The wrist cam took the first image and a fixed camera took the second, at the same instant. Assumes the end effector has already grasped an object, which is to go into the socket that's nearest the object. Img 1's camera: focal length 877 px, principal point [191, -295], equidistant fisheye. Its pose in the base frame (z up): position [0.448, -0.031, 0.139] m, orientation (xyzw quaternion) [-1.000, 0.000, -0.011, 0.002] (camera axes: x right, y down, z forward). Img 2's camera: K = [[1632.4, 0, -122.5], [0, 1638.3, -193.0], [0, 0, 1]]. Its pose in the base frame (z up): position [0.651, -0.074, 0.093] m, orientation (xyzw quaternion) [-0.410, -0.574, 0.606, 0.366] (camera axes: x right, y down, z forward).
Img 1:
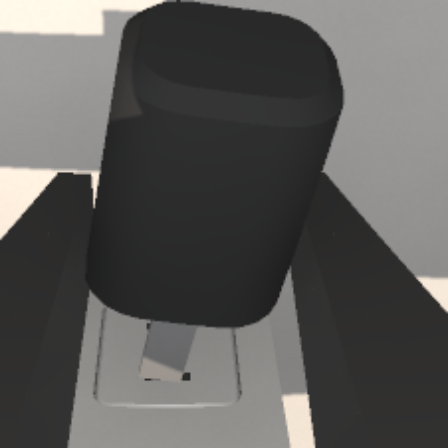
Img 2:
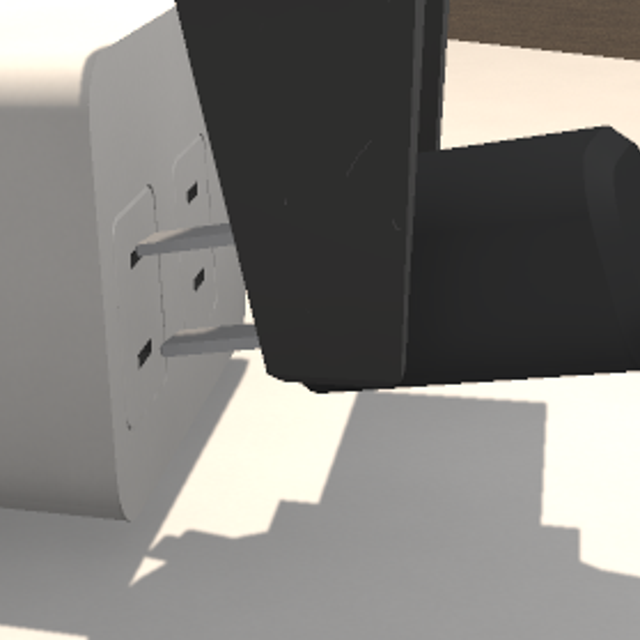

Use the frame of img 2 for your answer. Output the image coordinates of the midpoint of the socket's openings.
[141, 304]

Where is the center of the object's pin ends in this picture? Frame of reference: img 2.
[156, 294]

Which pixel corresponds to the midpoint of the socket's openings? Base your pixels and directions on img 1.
[167, 350]

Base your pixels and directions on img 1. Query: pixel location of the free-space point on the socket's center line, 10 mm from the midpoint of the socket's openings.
[166, 305]

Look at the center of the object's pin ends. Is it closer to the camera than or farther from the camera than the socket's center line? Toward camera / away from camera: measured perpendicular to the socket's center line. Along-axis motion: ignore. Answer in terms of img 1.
closer

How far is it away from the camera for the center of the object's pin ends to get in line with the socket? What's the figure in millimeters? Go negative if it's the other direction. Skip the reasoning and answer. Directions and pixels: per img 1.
1.0

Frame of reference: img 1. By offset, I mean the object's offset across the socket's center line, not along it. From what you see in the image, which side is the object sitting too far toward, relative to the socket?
The left

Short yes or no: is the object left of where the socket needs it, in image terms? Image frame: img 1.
Yes

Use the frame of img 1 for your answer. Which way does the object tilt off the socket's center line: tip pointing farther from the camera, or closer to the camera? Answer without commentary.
farther

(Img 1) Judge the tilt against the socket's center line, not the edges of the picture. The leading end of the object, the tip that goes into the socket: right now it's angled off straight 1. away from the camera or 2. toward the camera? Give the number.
1

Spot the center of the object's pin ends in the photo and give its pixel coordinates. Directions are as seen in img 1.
[160, 346]

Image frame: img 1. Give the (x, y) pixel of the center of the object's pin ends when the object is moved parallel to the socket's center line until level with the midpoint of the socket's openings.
[161, 355]

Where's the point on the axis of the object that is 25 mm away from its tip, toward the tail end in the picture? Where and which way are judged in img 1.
[187, 244]

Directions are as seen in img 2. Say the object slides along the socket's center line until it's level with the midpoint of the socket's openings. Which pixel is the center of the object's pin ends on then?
[142, 293]

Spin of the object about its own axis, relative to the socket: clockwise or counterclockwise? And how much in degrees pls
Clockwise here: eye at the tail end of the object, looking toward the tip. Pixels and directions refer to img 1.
1.3° clockwise

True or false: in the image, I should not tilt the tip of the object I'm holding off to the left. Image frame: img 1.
True

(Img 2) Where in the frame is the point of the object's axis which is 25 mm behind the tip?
[343, 273]

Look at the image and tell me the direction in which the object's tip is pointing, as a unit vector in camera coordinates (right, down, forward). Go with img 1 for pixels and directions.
[-0.17, 0.97, 0.18]

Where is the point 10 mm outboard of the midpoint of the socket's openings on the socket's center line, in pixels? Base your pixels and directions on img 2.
[218, 307]
